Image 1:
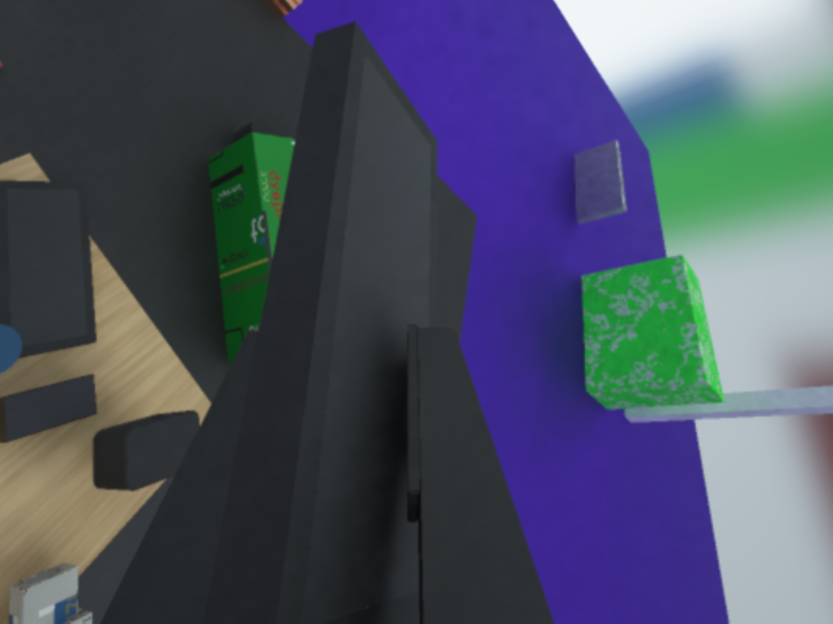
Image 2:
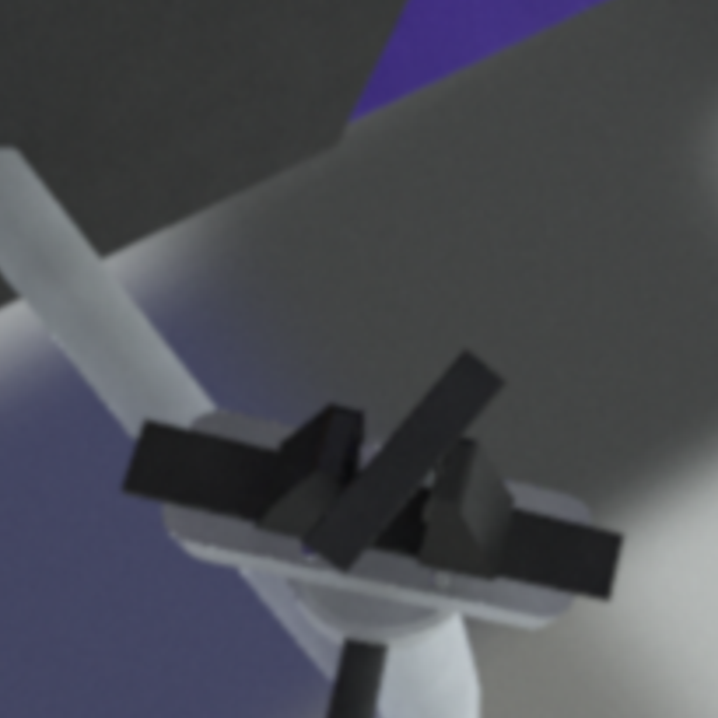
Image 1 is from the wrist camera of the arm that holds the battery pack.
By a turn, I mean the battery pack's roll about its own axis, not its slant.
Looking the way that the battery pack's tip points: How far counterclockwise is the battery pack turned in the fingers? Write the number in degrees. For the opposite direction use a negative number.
24.7
